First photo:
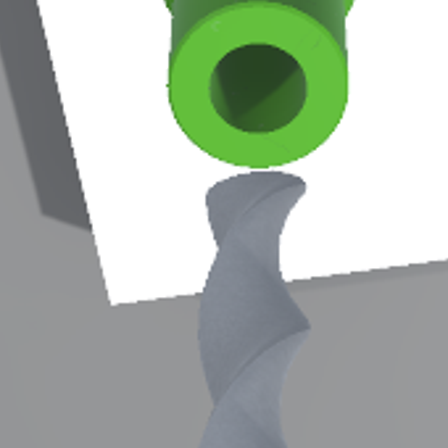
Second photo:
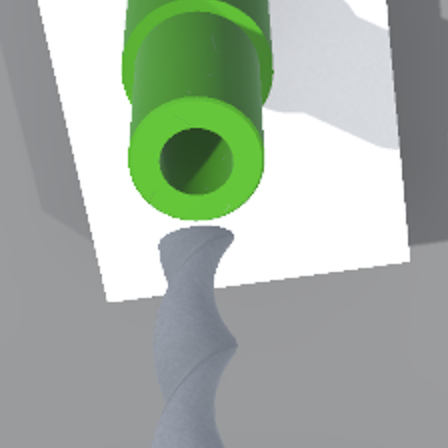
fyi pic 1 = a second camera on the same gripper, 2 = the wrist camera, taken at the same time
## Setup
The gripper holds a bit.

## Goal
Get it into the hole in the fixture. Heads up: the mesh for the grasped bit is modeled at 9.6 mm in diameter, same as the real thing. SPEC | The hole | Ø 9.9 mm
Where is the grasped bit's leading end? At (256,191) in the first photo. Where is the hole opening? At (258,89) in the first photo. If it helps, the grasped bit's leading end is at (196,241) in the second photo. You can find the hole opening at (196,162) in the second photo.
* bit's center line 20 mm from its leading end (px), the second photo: (195,330)
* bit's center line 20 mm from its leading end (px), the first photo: (255,308)
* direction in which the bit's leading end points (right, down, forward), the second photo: [0.00, -0.63, 0.77]
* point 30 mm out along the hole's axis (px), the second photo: (195,281)
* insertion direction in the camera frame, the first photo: [0.00, -0.63, 0.77]

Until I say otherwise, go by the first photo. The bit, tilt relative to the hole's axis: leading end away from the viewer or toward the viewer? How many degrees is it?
0.0 degrees
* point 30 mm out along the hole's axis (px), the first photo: (256,244)
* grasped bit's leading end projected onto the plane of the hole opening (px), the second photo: (197,162)
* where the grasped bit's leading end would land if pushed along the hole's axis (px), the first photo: (257,89)

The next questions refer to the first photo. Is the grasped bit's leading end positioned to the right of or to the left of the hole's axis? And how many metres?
0.0001 m left

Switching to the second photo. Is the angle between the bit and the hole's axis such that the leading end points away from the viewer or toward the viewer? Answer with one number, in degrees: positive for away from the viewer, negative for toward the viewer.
0.0
